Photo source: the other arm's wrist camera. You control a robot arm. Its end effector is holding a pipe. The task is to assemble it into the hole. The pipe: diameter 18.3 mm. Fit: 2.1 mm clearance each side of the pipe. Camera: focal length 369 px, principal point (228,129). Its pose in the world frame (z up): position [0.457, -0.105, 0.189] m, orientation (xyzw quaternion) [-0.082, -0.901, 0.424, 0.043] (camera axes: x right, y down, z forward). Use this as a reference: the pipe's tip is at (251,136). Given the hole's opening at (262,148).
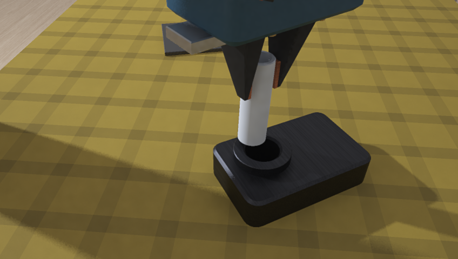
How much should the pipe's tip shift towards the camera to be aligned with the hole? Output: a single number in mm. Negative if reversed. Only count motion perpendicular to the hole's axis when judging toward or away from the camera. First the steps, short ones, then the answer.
Bottom at (251,136), hole at (262,148)
Gap along the axis ≈ 3.0 mm
Pushed straight in, it lands at (251,140)
Its miss has a component of 6.9 px away from the camera
Scale that way ≈ 1.02 px/mm
Offset = 6.9 / 1.02 = 6.8 mm
=> +6.8
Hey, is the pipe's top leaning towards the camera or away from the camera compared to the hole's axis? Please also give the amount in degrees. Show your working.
If it were straight, the pipe would be seen about 50° from end-on
It's seen about 51° from end-on
Its top leans 51 - 50 = 1° away from the camera, so its bottom points towards the camera
=> 1 deg away
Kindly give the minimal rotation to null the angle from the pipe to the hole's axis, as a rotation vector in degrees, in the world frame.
[-1, 2, 0]
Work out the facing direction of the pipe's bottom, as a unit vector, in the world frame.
[0.04, 0.02, -1.00]
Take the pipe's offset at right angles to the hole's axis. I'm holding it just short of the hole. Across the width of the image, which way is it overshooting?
To the left.
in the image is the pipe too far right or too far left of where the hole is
too far left
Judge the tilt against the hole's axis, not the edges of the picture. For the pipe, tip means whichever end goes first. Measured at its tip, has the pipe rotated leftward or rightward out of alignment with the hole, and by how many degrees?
Leftward, 2°
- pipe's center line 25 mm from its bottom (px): (254,105)
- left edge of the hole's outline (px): (245,146)
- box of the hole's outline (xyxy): [245, 136, 280, 160]
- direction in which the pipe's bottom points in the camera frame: [-0.04, 0.79, 0.62]
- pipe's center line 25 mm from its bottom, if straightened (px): (253,105)
